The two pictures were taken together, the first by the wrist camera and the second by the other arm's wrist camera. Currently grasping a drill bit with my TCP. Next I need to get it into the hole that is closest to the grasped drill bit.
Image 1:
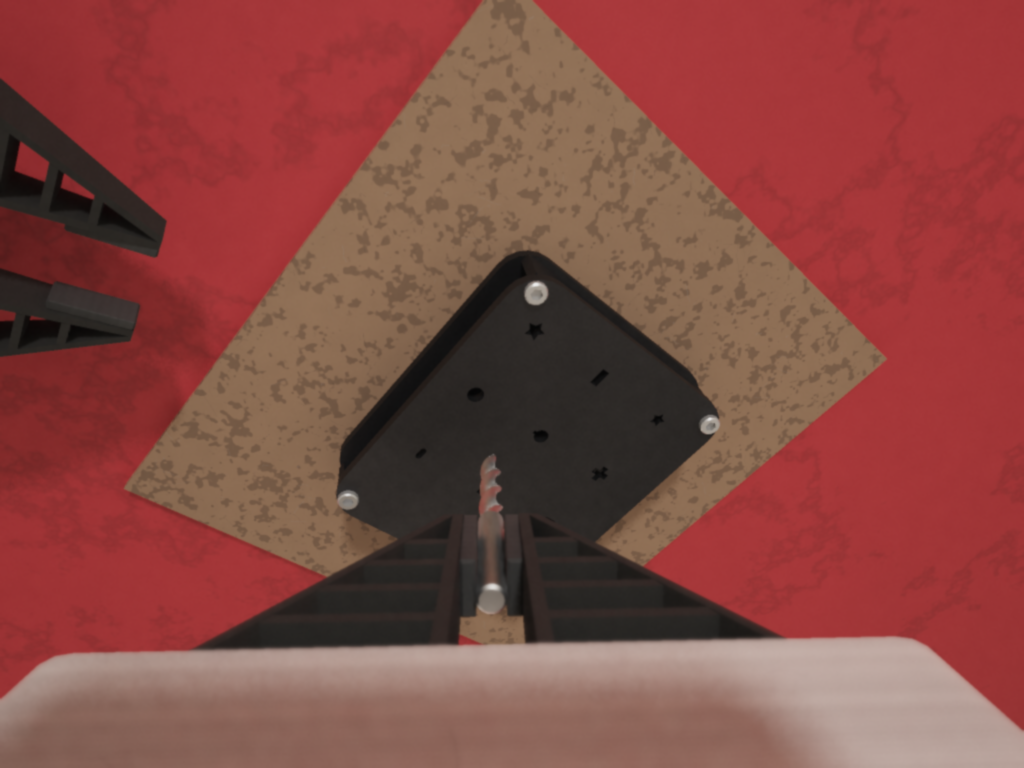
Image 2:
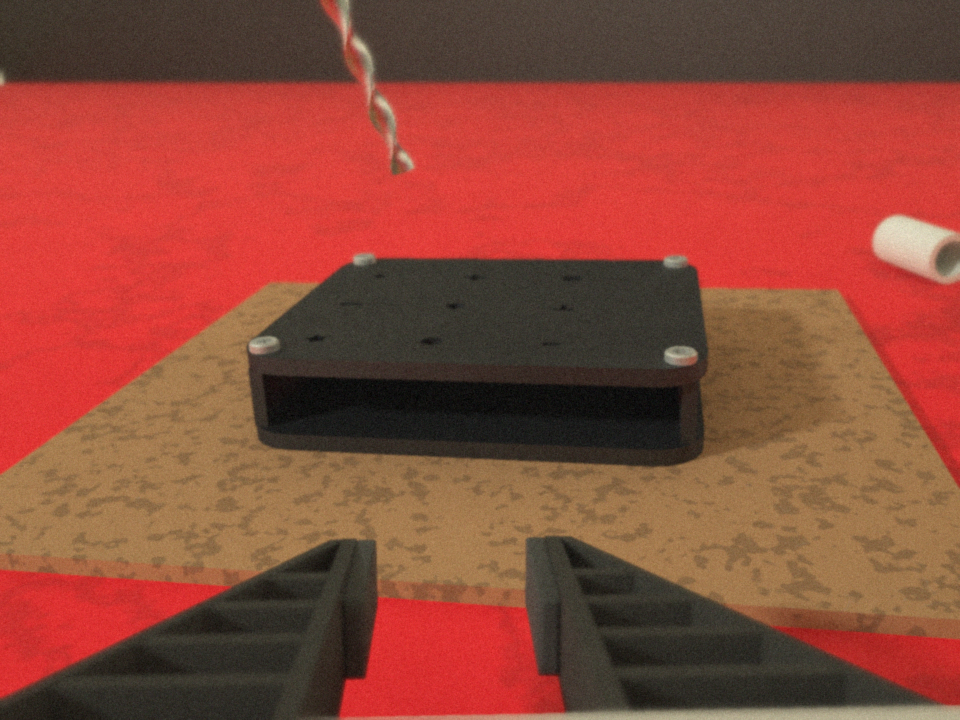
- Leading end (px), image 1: [490, 463]
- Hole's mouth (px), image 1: [475, 394]
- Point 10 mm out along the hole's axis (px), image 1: [479, 414]
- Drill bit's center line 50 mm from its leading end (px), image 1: [491, 548]
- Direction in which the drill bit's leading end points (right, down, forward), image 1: [-0.03, -0.18, 0.98]
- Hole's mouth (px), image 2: [431, 341]
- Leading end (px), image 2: [403, 170]
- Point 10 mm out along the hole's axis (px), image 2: [428, 295]
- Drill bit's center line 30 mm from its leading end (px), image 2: [344, 25]
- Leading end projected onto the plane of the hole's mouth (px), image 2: [414, 345]
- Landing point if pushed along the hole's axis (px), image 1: [474, 382]
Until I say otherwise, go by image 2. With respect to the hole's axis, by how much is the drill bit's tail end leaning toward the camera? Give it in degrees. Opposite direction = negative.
16
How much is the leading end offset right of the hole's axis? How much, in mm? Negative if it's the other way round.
-3.7
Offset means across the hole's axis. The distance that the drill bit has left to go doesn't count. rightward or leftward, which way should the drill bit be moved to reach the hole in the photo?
rightward
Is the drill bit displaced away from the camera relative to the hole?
No
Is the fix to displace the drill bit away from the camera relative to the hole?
Yes
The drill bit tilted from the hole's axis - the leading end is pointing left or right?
Right
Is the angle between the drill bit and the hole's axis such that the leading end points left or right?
Right
